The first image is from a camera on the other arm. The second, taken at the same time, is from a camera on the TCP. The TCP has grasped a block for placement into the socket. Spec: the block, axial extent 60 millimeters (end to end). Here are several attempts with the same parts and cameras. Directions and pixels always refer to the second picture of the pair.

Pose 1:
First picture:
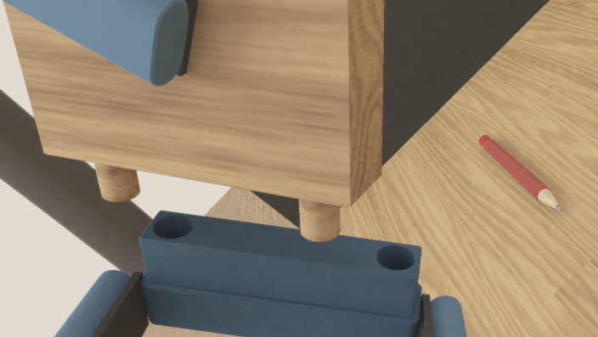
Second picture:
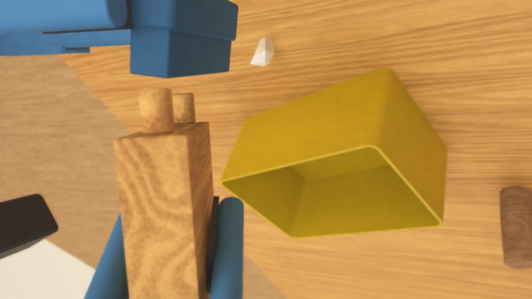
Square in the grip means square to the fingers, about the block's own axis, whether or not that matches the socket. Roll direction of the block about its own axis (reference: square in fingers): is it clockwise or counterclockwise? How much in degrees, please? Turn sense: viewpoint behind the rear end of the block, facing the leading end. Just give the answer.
0°
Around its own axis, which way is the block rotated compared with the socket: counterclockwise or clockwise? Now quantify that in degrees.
Clockwise, 14°
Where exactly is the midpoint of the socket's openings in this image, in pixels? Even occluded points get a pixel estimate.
(189, 72)
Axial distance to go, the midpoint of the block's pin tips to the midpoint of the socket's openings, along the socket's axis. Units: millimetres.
4.7 mm

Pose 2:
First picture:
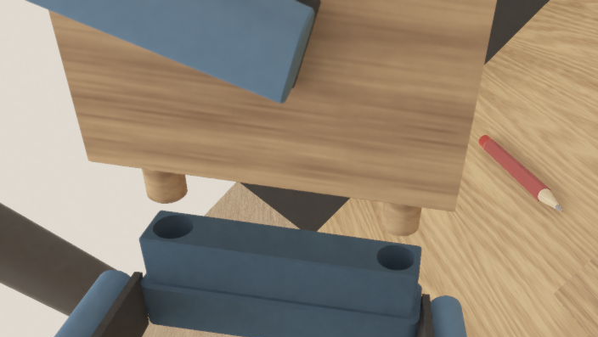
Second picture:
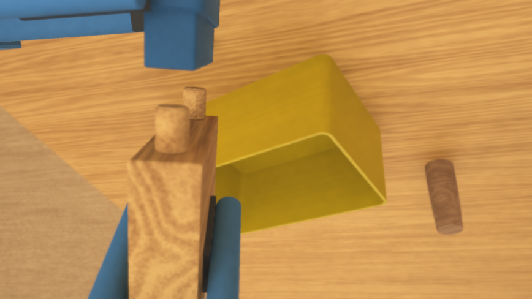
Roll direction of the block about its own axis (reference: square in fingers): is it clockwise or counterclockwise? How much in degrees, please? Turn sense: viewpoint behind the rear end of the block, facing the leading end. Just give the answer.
0°
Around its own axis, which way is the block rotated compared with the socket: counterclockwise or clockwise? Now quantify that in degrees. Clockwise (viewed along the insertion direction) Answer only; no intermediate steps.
0°
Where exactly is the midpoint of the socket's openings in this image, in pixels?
(186, 64)
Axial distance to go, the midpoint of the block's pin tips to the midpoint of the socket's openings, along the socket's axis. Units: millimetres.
8.1 mm
